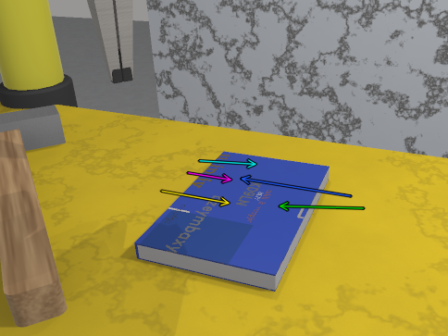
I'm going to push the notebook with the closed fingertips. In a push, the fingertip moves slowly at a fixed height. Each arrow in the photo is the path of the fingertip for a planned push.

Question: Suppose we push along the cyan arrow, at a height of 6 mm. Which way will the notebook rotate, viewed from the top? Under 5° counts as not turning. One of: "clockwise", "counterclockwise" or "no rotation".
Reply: clockwise
